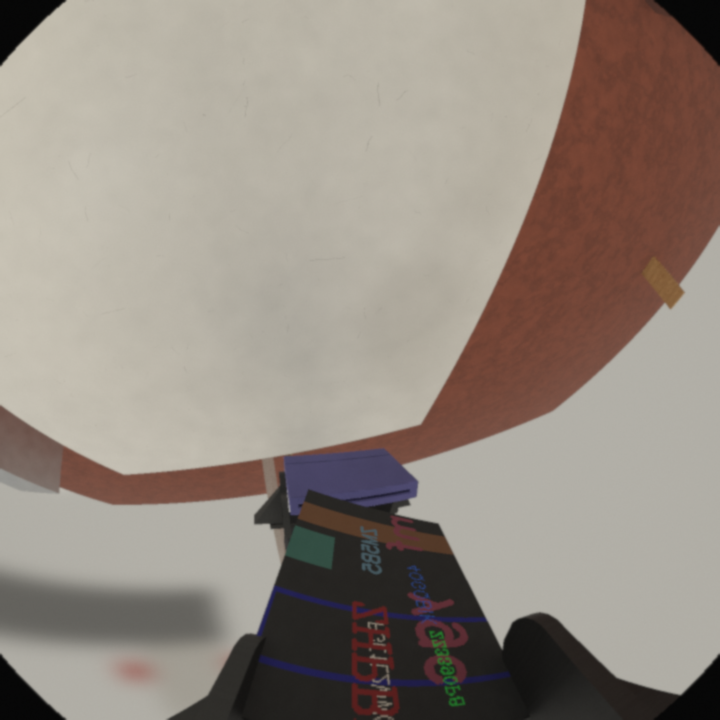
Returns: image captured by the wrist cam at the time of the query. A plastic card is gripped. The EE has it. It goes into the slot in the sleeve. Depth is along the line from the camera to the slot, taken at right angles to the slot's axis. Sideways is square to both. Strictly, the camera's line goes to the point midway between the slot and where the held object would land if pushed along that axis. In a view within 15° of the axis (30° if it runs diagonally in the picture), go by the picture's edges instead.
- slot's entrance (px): [357, 499]
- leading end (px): [375, 510]
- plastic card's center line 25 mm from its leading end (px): [380, 548]
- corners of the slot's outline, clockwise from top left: [300, 504], [409, 489], [409, 492], [301, 507]
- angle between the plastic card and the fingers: 0°
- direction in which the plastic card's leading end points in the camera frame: [-0.01, -0.01, 1.00]
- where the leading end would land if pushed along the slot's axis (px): [357, 482]
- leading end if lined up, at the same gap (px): [375, 529]
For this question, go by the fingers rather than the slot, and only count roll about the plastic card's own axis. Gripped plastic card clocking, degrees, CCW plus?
-19°
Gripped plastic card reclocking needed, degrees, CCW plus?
+19°
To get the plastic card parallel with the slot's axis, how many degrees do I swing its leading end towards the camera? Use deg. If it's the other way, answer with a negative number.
+11
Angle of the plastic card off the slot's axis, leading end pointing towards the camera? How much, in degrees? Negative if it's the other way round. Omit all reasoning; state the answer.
-11
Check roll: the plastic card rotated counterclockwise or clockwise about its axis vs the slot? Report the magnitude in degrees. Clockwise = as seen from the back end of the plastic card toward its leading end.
19° clockwise
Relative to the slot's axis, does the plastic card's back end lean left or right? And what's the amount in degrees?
12° left
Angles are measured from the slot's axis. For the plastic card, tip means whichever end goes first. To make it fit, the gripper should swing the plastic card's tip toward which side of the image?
Left
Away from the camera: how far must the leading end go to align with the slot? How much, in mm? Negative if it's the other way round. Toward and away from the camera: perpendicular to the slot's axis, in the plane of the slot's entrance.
+8.9
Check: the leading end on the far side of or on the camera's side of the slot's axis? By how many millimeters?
8.9 mm to the camera's side
